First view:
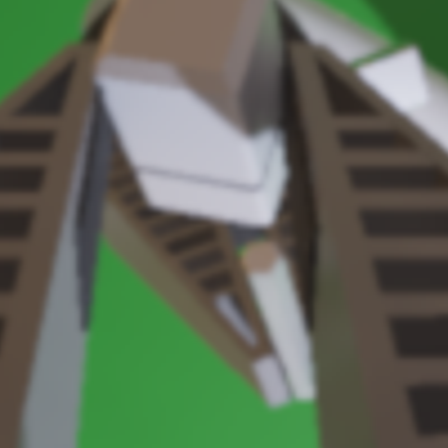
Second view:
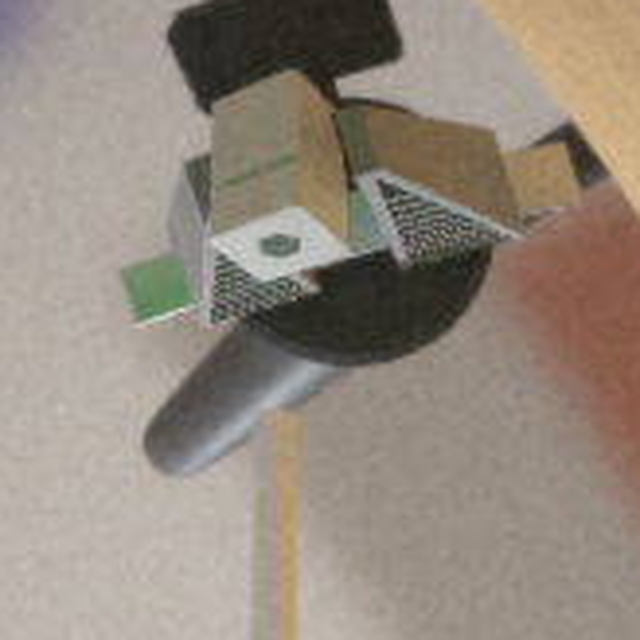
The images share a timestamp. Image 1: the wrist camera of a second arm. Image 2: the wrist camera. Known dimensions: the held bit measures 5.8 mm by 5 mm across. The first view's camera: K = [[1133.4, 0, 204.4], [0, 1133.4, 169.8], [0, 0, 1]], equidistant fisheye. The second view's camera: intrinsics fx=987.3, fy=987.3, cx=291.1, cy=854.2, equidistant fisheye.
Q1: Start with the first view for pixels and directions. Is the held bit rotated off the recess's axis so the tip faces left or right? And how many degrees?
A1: left, 1°
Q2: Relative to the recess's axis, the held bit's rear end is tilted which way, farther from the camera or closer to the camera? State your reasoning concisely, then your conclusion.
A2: Tip at [261, 257]
50 mm back along its center line: [296, 362]
If it were straight, that would be at [294, 373]
The difference has a component of 9.9 px farther from the camera
At about 5.34 px/mm, that's 9.9 / 5.34 = 1.9 mm
Its rear end leans asin(1.9 / 50) = 2° that way, so its tip points closer to the camera
So: farther
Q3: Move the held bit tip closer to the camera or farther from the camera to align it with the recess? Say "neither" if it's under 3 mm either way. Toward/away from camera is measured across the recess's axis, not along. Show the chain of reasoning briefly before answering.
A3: The first view: tip at [261, 257], recess at [223, 162]
The second view: tip at [274, 415], recess at [279, 246]
Let g be the gap along the axis, d the offset away from the first view's camera, and s the offset to the right in the first view
s ≈ 1.1 mm
In the first view it looks 13.8 mm out along the axis: 0.5 g - 0.86 d + 0.01 s = 13.8
In the second view it looks 22.1 mm out along the axis: 0.82 g - 0.58 d + 0.03 s = 22.1
Solving: g = 26.4 mm, d = -0.7 mm
So: neither
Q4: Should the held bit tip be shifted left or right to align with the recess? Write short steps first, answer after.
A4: Tip at [261, 257], recess at [223, 162]
Gap along the axis ≈ 26.7 mm
Pushed straight in, it lands at [233, 162]
Its miss has a component of 9.8 px right
Scale that way ≈ 8.71 px/mm
Offset = 9.8 / 8.71 = 1.1 mm
So: left
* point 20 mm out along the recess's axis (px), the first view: [246, 236]
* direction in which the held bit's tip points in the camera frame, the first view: [-0.17, -0.44, -0.88]
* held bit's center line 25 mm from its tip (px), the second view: [273, 599]
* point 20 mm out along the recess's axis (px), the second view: [282, 368]
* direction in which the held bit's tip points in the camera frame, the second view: [0.00, -1.00, 0.03]
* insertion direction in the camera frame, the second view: [-0.02, -1.00, 0.00]
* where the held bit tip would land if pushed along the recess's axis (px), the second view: [271, 248]
